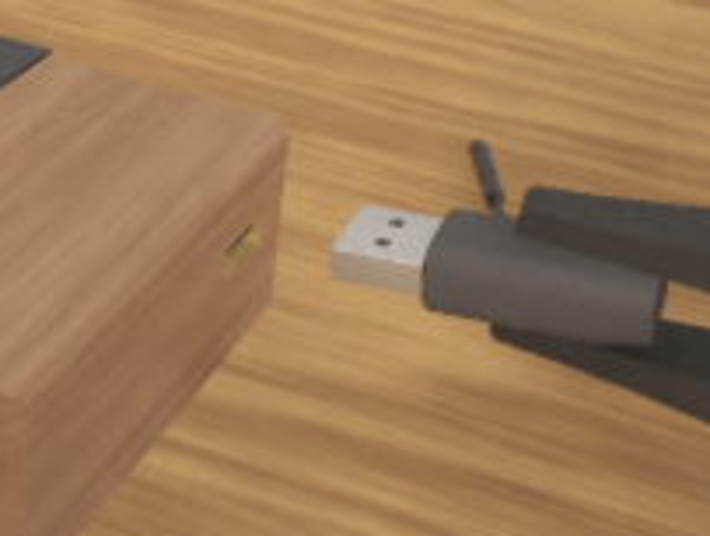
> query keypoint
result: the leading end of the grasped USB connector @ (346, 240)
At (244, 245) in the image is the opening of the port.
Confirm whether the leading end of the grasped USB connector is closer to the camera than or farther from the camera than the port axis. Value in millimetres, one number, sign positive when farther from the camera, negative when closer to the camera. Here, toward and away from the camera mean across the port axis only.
-13.6
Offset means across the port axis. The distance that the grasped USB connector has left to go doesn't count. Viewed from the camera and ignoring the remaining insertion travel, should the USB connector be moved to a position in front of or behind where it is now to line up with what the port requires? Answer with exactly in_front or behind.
behind
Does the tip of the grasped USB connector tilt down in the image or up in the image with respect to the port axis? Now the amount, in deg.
4.7 degrees down
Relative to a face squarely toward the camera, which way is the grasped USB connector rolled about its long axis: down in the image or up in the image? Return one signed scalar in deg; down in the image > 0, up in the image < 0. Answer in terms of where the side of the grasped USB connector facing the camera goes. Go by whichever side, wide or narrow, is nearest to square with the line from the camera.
31.0
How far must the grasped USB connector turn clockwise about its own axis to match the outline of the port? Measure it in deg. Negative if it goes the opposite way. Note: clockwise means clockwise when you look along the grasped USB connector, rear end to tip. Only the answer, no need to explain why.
2.0
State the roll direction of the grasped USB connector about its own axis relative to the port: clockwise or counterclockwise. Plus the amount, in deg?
2.0 degrees counterclockwise
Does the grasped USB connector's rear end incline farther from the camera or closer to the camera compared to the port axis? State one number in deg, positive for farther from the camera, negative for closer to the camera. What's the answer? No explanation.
-3.2
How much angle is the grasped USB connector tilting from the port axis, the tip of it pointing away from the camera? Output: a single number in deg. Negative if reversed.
3.2
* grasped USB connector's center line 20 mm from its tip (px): (501, 269)
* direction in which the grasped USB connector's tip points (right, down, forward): [-0.93, -0.19, 0.31]
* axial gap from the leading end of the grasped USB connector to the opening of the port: 16.9 mm
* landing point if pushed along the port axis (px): (222, 205)
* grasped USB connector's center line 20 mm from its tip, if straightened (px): (500, 283)
